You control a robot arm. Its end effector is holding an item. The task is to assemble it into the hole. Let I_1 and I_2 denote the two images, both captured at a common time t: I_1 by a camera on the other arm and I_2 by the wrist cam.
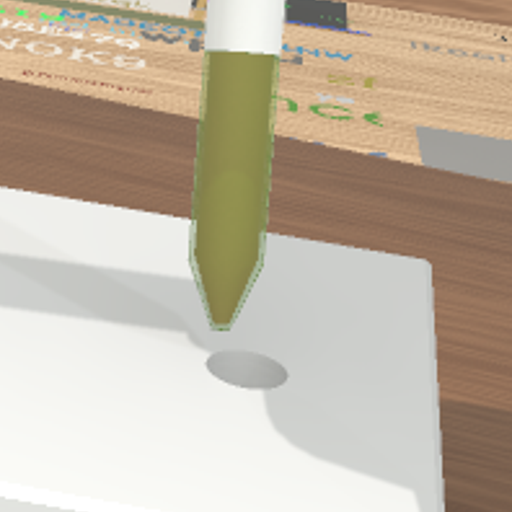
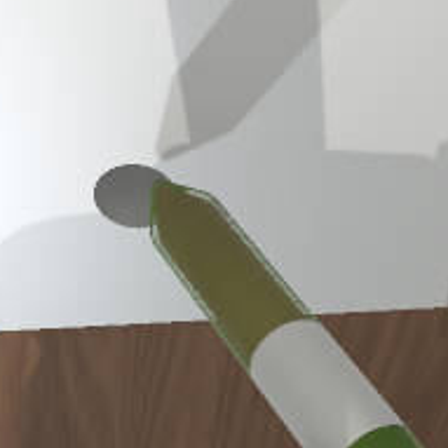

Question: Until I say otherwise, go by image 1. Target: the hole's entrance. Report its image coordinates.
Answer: x=246, y=369
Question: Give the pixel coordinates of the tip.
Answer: x=220, y=329
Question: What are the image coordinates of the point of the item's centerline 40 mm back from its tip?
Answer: x=243, y=35
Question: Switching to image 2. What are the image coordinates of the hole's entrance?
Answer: x=135, y=197
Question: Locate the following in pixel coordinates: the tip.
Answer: x=158, y=187
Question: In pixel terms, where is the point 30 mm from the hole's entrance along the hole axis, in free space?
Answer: x=147, y=356
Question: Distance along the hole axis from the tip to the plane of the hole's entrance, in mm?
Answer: 4 mm
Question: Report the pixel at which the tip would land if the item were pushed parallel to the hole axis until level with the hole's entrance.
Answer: x=157, y=170
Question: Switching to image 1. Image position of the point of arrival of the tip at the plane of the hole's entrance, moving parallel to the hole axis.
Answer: x=216, y=353
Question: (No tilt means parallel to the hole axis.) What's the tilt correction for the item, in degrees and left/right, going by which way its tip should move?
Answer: 6° left
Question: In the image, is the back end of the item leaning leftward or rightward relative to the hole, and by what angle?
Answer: Leftward, 6°
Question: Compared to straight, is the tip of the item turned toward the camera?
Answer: Yes
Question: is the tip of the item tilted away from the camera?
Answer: no
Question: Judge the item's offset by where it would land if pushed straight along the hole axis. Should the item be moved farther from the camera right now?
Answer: No
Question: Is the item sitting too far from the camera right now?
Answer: Yes
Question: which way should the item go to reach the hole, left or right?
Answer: right
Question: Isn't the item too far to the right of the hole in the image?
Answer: No
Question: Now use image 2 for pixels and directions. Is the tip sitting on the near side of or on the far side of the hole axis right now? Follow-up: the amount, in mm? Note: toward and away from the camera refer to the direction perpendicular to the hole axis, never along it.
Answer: near side, 5 mm
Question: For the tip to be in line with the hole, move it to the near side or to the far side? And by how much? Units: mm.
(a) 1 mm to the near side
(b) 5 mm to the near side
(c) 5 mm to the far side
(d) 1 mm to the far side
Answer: c
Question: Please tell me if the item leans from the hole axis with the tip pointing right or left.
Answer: left
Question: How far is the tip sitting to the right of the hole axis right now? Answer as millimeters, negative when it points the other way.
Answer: 3
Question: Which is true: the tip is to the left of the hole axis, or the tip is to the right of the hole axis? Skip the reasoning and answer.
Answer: right
